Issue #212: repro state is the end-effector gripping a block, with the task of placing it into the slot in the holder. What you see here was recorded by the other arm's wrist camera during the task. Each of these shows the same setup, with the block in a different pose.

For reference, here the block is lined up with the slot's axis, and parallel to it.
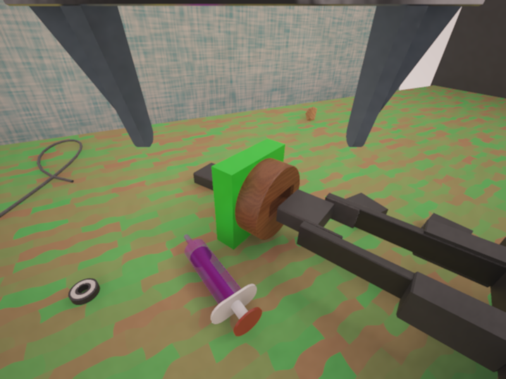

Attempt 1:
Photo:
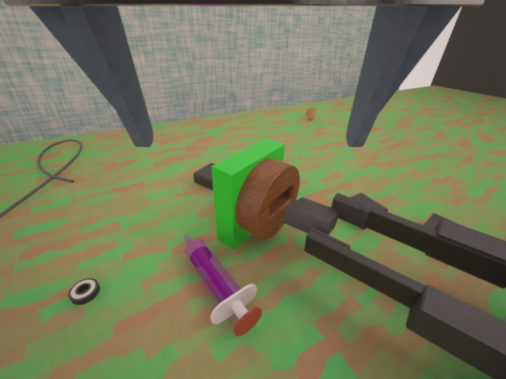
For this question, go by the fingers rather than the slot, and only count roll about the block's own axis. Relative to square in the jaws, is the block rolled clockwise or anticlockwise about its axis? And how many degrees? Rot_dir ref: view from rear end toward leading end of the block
clockwise, 27°

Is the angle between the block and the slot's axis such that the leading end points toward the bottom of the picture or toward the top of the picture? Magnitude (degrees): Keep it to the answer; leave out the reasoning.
down, 3°

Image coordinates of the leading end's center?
(293, 209)

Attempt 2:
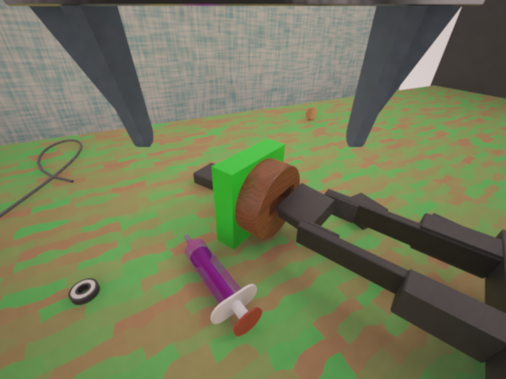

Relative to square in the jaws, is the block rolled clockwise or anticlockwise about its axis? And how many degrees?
anticlockwise, 16°

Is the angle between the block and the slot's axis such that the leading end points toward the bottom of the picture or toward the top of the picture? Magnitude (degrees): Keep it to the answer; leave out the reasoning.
up, 7°

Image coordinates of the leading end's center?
(290, 199)

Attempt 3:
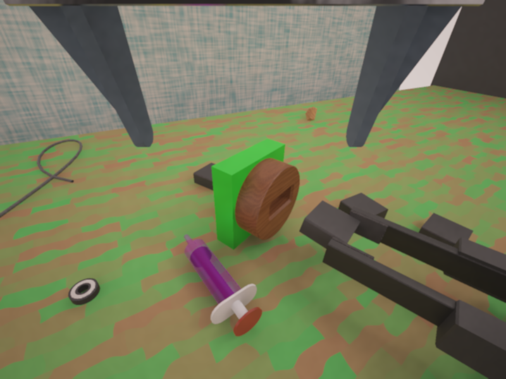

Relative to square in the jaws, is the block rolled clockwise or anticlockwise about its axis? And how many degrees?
clockwise, 5°

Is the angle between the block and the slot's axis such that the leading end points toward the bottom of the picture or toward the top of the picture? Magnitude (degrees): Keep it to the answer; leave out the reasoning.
up, 7°

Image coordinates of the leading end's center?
(311, 215)

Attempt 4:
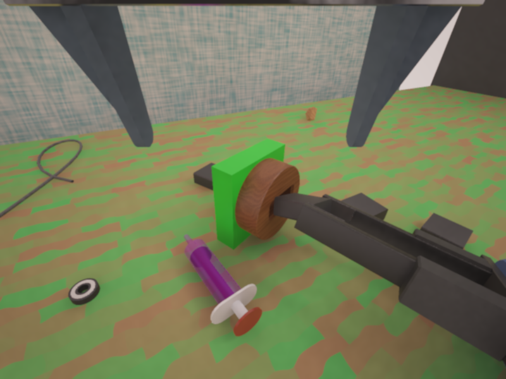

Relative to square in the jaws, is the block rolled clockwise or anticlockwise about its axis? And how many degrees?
clockwise, 1°

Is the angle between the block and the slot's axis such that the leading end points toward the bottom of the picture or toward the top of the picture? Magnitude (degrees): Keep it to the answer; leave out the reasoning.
down, 11°

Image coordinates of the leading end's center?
(285, 203)

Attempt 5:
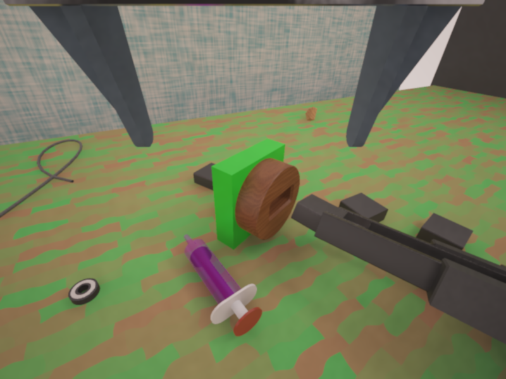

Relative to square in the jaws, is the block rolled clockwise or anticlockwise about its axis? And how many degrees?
anticlockwise, 10°

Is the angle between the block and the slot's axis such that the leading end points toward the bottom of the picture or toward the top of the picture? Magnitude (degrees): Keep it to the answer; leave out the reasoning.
up, 5°

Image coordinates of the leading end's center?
(302, 205)

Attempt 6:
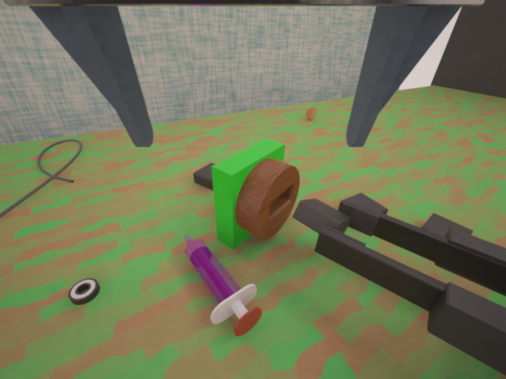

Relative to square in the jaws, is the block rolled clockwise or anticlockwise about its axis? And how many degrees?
clockwise, 21°

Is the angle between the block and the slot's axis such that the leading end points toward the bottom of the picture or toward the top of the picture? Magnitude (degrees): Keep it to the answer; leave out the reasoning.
up, 6°

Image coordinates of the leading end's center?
(305, 207)

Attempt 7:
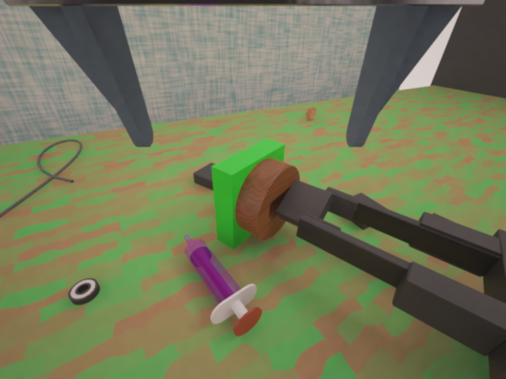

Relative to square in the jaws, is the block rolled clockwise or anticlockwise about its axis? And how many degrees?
anticlockwise, 31°

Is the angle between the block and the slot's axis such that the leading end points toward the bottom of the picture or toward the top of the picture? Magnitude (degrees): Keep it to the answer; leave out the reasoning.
down, 1°

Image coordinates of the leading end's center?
(287, 198)
